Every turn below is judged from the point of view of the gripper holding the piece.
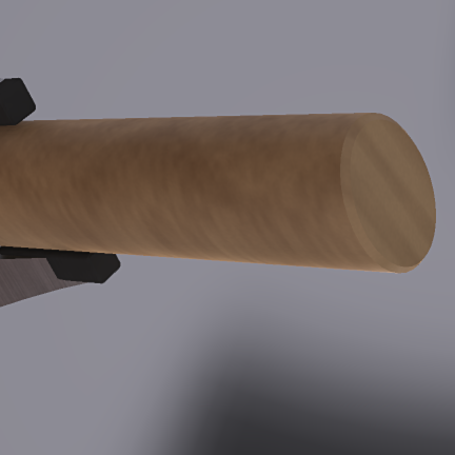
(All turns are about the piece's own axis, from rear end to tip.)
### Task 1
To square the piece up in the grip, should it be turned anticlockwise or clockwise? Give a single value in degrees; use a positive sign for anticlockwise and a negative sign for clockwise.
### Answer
+20

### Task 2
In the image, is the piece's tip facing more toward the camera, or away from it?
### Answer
toward
